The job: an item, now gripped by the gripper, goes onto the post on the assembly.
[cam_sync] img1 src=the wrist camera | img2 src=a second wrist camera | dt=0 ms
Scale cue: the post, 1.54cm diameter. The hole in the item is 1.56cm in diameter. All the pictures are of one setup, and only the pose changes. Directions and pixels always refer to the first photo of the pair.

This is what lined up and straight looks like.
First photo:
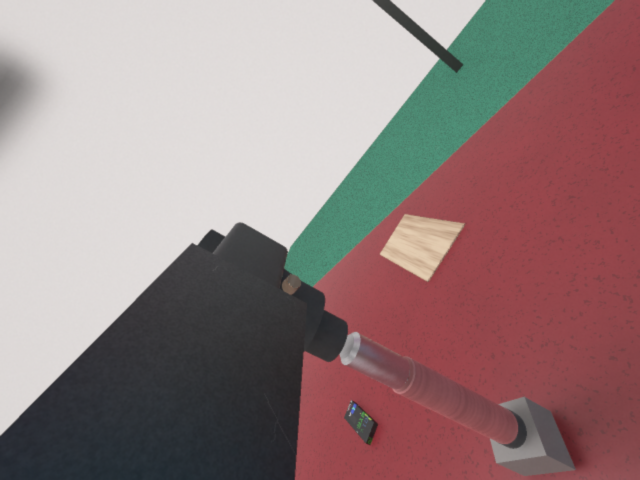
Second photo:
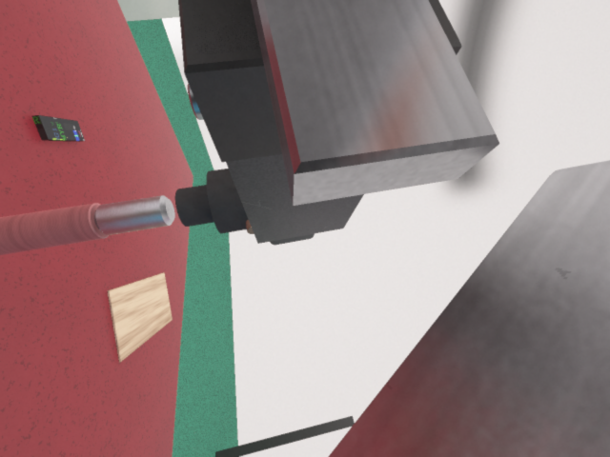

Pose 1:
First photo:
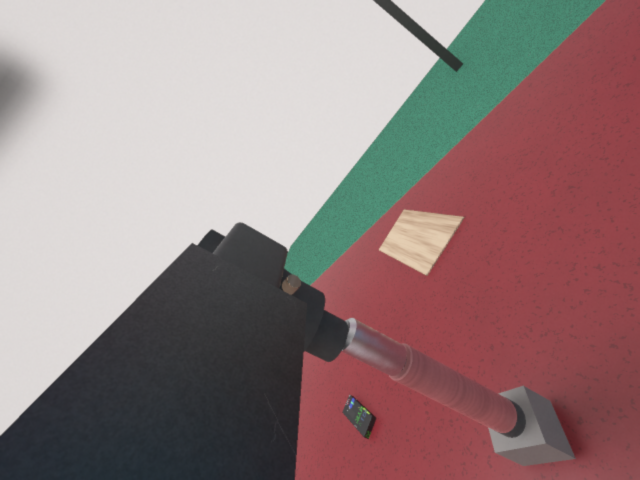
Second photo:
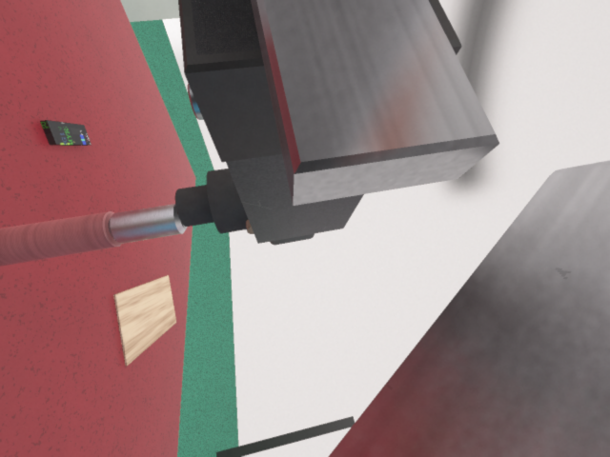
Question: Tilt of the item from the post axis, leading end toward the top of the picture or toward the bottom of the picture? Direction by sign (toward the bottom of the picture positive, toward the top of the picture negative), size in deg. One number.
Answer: 0.0
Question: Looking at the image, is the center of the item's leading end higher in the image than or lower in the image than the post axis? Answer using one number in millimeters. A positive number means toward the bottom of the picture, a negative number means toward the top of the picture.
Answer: +4.7
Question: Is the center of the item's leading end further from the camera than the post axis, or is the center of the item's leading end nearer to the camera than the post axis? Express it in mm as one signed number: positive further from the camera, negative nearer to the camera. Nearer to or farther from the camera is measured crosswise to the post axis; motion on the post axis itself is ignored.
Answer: +2.2

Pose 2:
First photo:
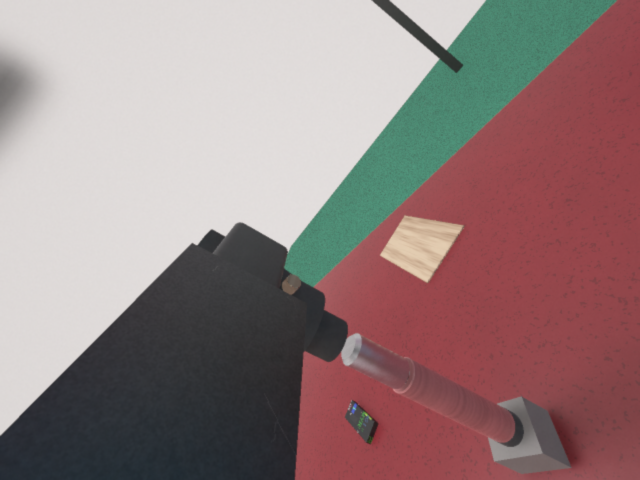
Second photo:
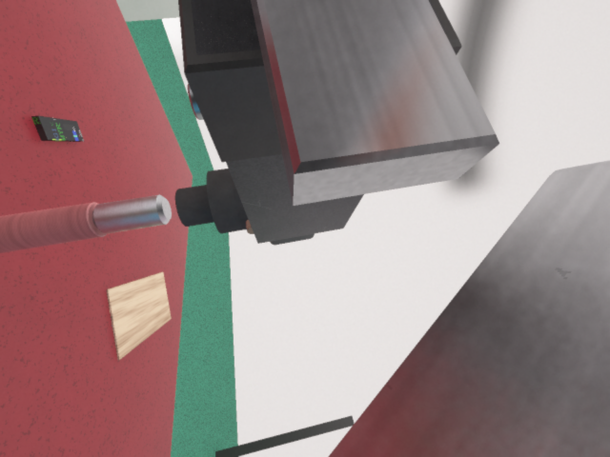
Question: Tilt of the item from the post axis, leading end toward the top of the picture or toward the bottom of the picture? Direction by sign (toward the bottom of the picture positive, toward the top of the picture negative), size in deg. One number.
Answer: 0.0
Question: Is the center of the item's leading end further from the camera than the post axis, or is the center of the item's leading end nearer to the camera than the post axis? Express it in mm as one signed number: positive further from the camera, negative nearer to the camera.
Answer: -3.3

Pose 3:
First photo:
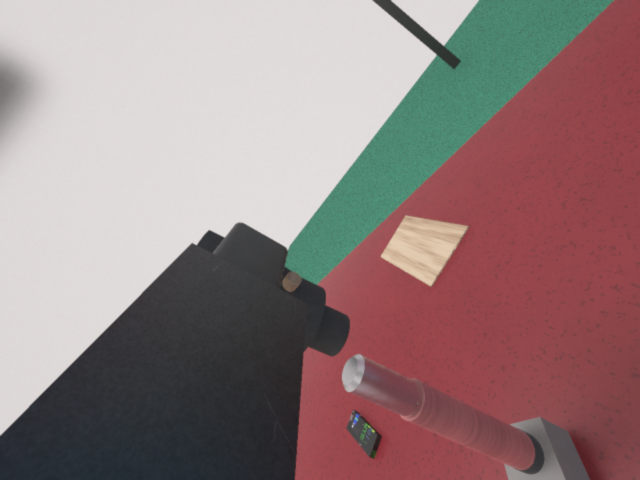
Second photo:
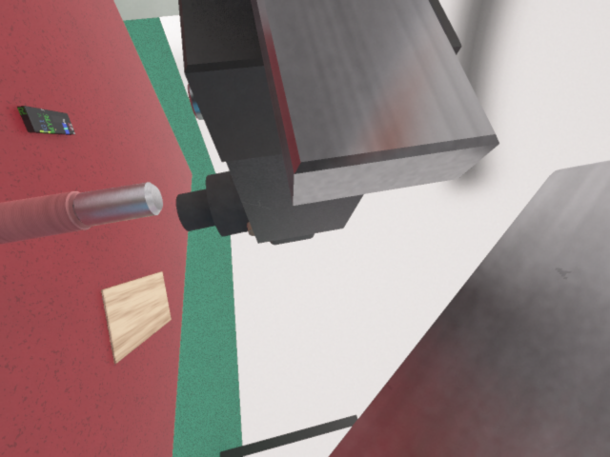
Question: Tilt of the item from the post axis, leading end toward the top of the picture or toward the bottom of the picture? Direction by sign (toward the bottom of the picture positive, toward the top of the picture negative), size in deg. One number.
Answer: -2.0
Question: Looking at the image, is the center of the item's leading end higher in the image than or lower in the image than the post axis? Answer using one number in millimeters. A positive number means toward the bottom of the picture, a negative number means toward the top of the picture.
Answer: -11.3
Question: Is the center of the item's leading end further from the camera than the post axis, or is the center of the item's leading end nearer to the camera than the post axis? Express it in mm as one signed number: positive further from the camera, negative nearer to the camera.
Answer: +9.2

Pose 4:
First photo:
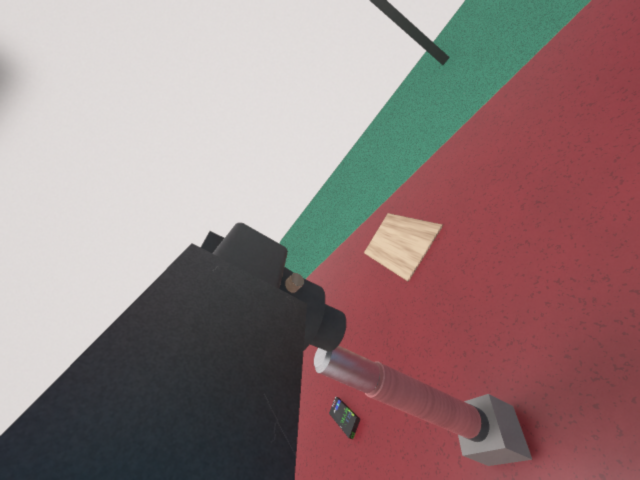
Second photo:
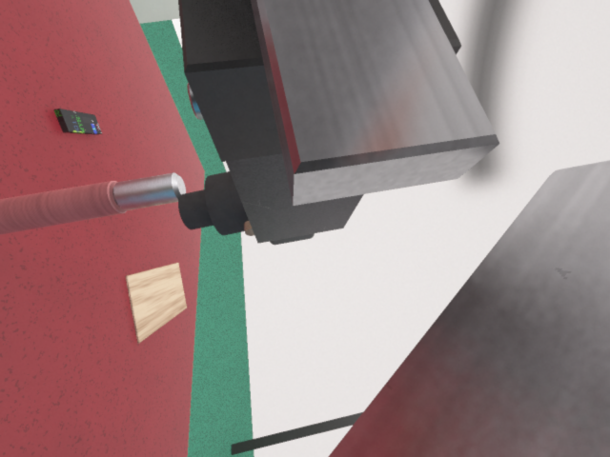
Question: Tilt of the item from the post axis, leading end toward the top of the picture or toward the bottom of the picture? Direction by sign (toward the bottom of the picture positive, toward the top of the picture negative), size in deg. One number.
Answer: -2.6
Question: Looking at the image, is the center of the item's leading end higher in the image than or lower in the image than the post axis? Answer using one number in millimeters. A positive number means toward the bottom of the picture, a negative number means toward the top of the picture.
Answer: -12.8
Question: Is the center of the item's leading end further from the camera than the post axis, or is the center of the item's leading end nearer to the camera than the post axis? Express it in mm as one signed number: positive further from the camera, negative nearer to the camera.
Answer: -6.7

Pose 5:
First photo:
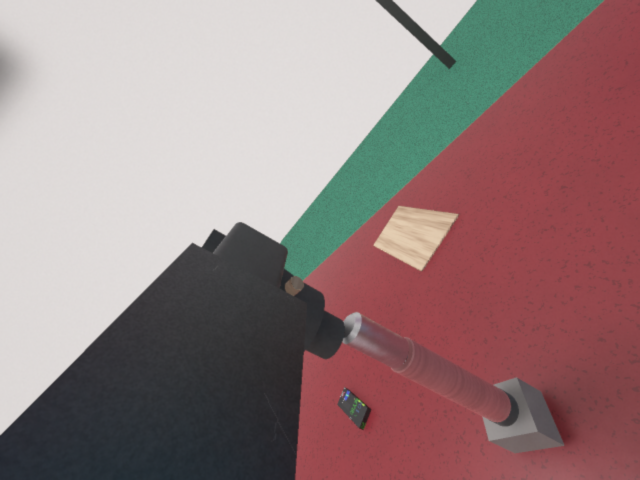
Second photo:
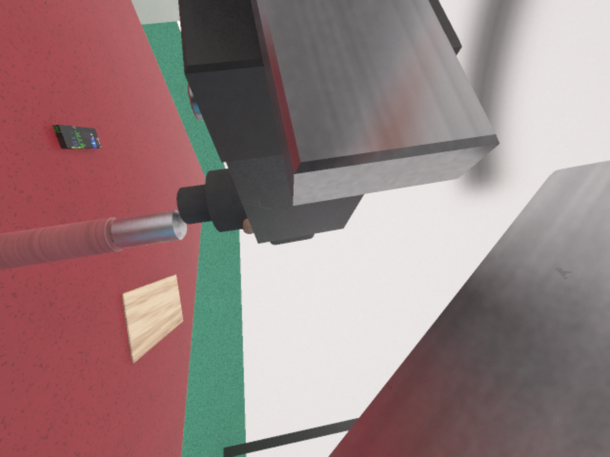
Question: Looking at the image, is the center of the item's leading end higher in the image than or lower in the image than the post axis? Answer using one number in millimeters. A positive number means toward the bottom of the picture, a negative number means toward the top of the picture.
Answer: +8.3
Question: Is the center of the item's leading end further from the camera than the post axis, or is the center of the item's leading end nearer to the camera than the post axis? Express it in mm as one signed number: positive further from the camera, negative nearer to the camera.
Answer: +5.3
